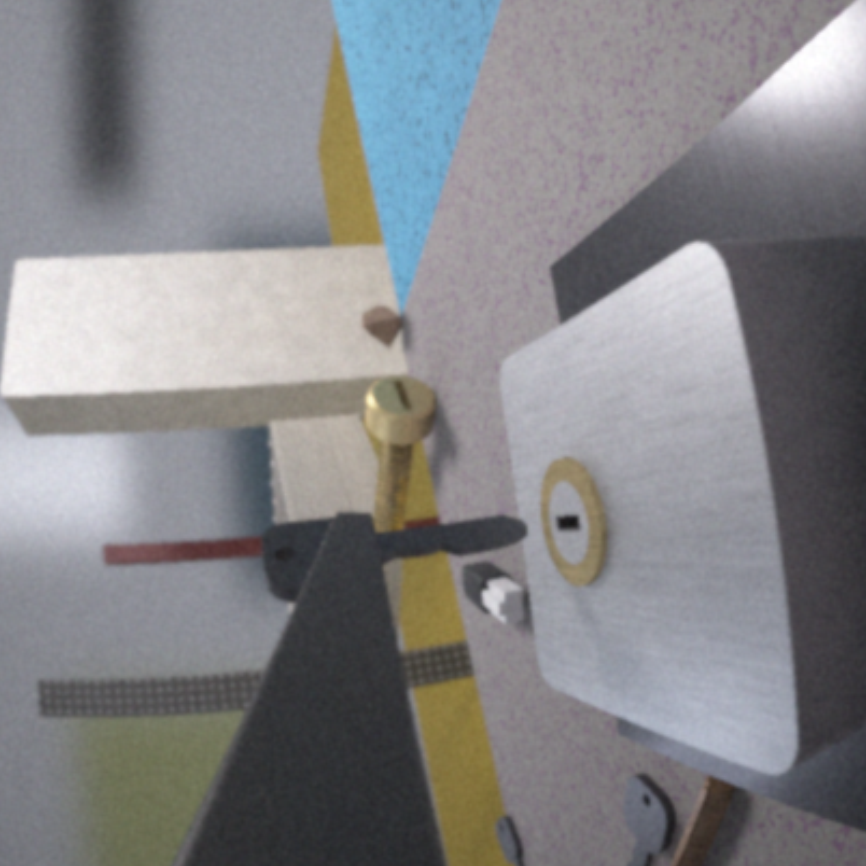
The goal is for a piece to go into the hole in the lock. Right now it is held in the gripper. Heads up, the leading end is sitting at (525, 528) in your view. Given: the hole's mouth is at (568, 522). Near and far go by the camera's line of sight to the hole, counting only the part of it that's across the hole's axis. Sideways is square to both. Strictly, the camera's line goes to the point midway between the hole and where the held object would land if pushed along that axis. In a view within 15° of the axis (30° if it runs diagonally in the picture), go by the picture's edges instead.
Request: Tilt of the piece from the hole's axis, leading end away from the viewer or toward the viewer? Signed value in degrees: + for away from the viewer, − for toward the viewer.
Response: -2
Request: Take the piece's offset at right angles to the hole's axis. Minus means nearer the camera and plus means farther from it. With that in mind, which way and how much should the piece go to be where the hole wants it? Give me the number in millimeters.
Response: -14.5 mm
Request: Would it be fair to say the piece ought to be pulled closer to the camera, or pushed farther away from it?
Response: pulled
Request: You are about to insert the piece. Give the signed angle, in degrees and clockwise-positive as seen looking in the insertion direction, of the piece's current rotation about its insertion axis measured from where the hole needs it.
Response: +33°
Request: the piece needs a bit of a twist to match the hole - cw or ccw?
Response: ccw
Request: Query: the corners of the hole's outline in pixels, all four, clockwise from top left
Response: (555, 515), (579, 514), (581, 530), (557, 530)
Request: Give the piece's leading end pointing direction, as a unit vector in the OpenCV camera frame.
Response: [0.98, -0.05, 0.21]
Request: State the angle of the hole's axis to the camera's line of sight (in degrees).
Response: 65 deg
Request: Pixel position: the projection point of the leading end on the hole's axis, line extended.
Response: (557, 525)
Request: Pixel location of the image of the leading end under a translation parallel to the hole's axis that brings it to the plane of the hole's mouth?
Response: (534, 526)
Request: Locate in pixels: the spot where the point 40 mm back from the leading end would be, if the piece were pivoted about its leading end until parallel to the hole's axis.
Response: (309, 559)
